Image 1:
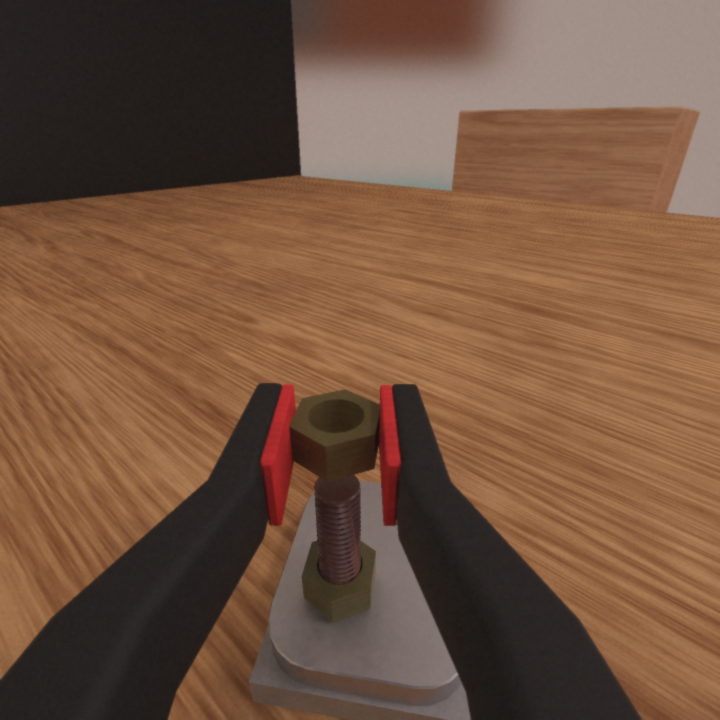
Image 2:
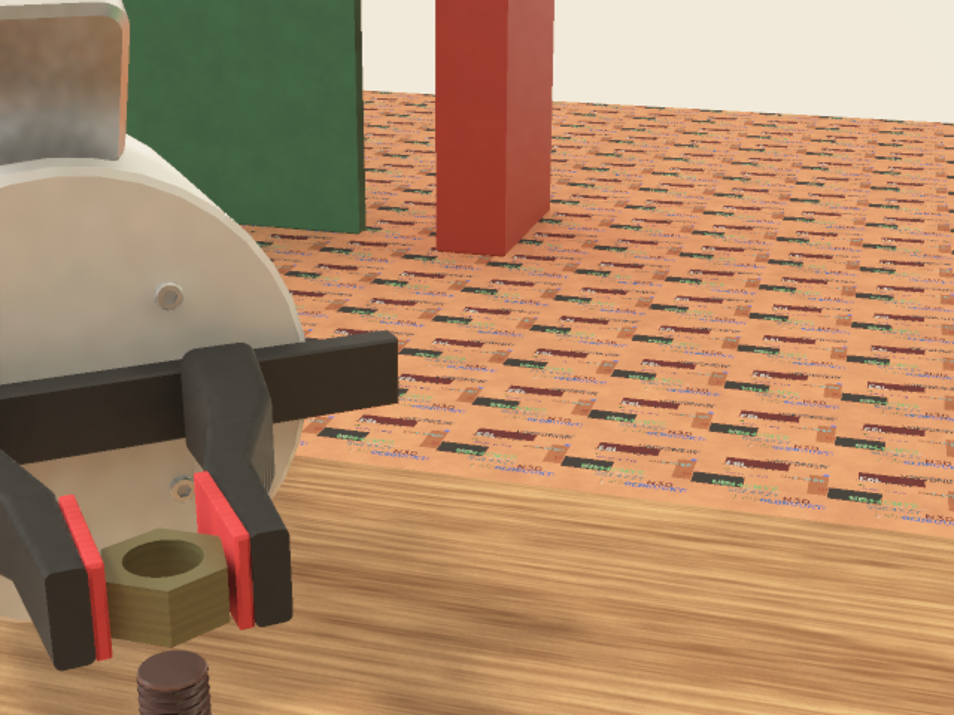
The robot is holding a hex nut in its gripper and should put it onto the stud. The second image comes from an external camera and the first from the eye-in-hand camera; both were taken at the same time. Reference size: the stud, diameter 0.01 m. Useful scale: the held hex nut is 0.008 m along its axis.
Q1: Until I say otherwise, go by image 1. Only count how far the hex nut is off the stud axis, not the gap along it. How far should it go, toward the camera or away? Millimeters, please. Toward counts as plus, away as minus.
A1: +0.6 mm
